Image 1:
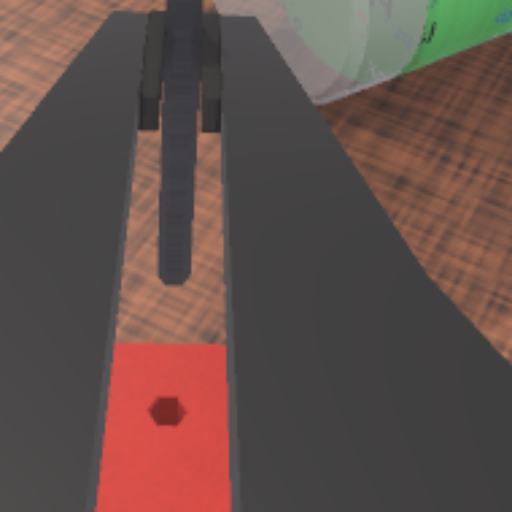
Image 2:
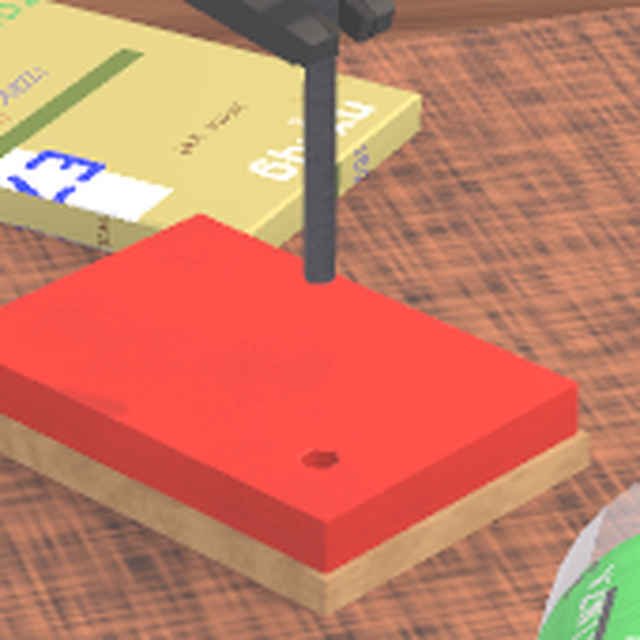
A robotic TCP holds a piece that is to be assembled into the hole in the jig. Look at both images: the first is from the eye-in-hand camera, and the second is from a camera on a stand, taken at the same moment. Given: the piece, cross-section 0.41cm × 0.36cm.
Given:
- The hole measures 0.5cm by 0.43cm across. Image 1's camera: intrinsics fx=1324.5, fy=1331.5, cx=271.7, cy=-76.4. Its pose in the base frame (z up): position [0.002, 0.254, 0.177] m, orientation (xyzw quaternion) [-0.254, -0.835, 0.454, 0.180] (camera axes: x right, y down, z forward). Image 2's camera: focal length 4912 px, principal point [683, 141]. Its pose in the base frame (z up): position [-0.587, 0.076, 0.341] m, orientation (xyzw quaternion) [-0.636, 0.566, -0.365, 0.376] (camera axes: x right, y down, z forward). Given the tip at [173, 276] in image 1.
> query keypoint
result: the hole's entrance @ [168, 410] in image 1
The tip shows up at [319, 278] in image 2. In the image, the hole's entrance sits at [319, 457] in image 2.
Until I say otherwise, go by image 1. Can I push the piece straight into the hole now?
Yes. It's lined up and straight, so slide it straight in.
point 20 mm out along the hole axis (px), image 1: [172, 305]
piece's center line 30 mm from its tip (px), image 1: [181, 85]
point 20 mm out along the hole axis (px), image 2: [320, 317]
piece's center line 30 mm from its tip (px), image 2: [320, 57]
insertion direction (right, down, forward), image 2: [-0.04, 0.89, 0.45]
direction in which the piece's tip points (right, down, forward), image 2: [-0.04, 0.89, 0.45]
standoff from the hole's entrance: 25.4 mm
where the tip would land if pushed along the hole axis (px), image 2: [318, 457]
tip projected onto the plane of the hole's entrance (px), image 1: [168, 412]
